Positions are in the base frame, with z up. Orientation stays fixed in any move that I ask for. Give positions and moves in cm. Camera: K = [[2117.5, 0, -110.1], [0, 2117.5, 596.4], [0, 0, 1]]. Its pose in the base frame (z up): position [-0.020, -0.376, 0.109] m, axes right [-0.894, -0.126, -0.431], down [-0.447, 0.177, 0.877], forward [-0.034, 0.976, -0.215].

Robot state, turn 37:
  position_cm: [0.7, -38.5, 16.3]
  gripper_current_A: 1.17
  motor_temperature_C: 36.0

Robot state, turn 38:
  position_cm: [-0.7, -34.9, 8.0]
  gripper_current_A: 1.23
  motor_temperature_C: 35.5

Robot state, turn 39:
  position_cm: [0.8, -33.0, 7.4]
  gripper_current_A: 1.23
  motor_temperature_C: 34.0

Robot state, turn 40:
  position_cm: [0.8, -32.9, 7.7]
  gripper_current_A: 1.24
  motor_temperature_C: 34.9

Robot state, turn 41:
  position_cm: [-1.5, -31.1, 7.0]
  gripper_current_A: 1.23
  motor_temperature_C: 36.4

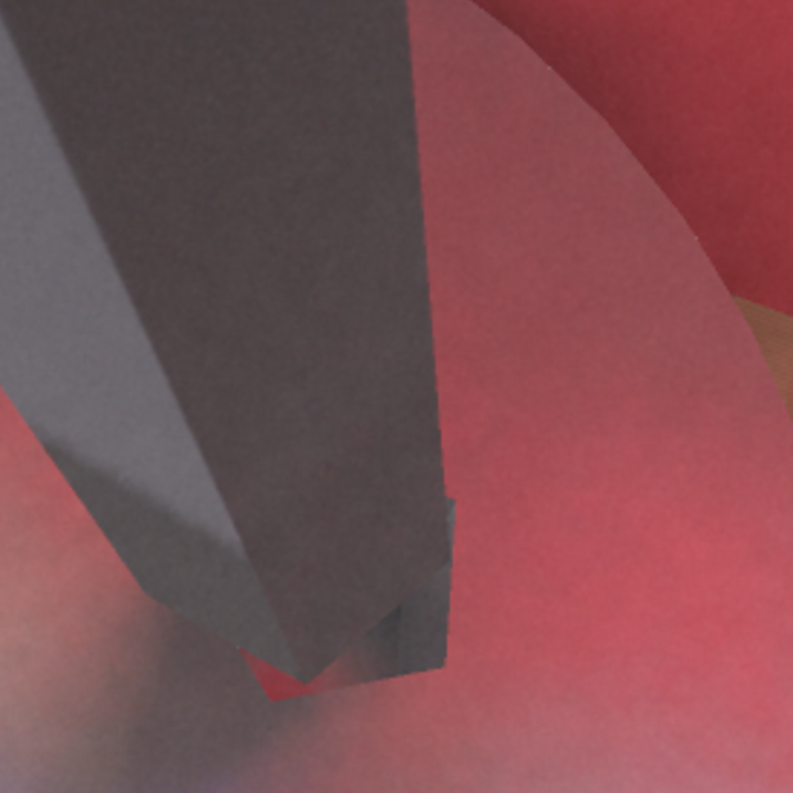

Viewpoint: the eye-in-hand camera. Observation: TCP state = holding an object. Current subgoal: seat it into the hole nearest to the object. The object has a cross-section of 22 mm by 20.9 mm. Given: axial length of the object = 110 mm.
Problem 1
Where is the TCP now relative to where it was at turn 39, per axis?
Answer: [-2.3, 1.9, -0.4]
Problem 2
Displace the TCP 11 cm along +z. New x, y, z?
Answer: [-1.5, -31.1, 18.0]
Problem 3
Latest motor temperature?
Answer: 36.4 C
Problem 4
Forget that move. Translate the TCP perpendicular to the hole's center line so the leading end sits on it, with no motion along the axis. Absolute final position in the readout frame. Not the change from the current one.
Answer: [-1.8, -31.2, 6.8]
